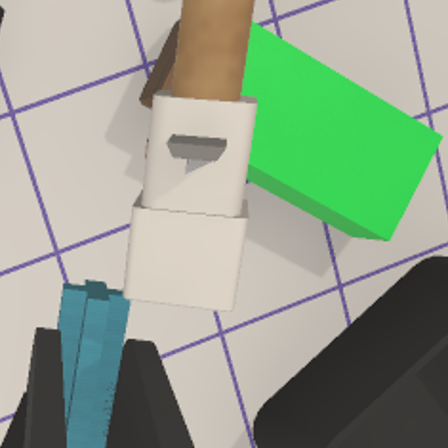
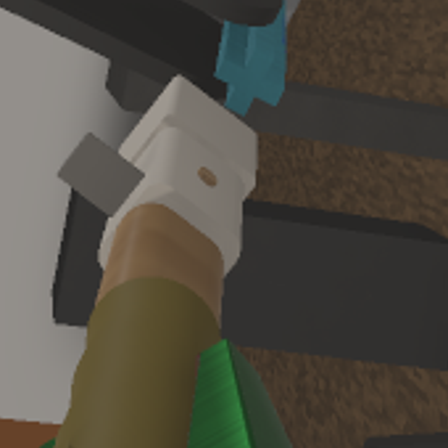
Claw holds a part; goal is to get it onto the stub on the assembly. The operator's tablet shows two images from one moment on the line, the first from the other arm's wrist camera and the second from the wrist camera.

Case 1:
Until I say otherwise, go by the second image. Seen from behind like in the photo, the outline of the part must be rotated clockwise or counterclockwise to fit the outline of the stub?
counterclockwise
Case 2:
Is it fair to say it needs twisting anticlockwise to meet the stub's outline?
Yes
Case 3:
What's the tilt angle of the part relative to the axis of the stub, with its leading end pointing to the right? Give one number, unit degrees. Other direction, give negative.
-1
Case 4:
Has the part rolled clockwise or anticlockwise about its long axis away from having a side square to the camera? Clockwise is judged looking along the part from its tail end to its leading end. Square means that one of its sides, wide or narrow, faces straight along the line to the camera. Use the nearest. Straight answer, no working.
Clockwise
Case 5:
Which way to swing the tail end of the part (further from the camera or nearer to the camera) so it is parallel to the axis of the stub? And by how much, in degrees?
3 deg further
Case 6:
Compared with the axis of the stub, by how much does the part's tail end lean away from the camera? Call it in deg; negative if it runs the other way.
-3
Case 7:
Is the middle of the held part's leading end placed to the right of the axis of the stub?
No
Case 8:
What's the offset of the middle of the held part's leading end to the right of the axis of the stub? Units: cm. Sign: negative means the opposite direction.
-0.7
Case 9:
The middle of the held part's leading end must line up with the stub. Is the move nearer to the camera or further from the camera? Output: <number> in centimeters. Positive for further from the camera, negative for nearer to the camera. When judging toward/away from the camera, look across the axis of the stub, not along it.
-0.9
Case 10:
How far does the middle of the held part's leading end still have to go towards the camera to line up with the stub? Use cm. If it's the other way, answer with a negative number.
0.9
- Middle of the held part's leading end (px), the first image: (180, 292)
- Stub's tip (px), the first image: (97, 290)
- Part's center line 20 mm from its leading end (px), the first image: (200, 143)
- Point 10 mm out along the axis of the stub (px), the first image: (108, 221)
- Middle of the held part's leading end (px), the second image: (188, 142)
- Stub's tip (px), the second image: (249, 82)
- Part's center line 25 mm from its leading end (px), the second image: (169, 248)
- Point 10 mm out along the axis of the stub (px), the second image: (246, 118)
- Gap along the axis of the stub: 0.2 cm
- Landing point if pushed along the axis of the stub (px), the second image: (189, 133)
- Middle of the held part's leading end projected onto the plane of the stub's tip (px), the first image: (177, 308)
